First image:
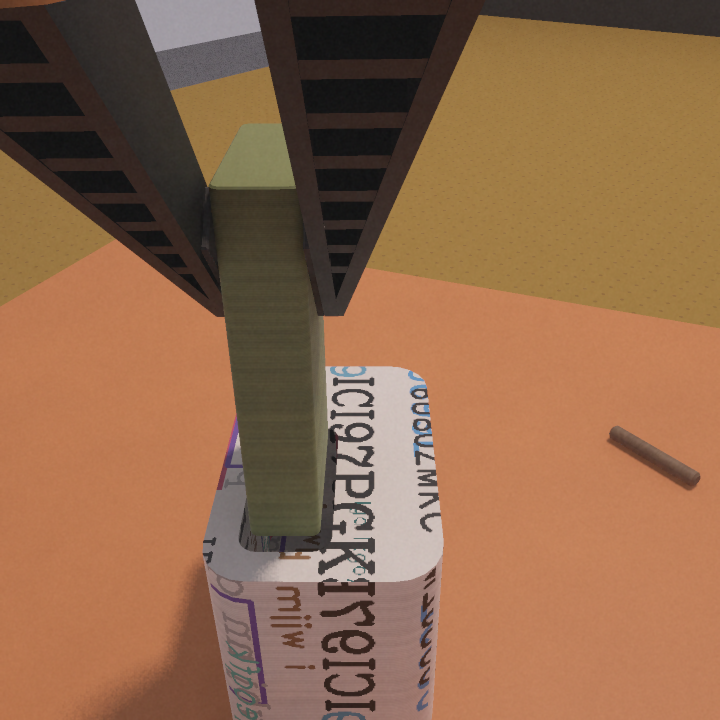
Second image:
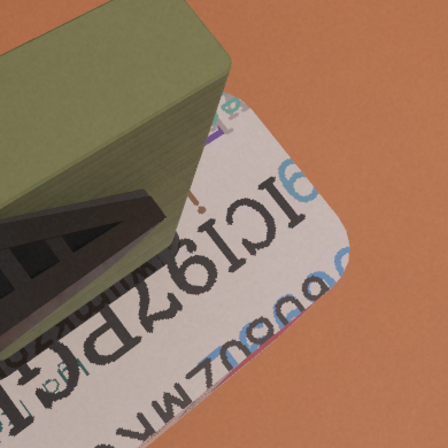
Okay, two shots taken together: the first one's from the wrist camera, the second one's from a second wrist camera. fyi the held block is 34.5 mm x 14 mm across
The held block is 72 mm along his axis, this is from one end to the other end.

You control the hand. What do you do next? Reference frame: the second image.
It's lined up and straight, so push it straight in.
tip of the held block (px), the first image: (292, 478)
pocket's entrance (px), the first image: (292, 483)
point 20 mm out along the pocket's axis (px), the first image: (286, 408)
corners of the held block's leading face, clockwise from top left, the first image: (269, 429), (328, 429), (320, 537), (249, 537)
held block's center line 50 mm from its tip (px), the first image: (276, 269)
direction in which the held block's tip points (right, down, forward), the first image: [0.01, 0.84, 0.54]
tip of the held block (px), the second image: (68, 267)
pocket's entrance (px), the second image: (61, 272)
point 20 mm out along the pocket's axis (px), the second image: (59, 240)
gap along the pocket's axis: 0 mm
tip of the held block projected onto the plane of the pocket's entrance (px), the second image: (68, 267)
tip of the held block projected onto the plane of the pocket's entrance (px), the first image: (292, 479)
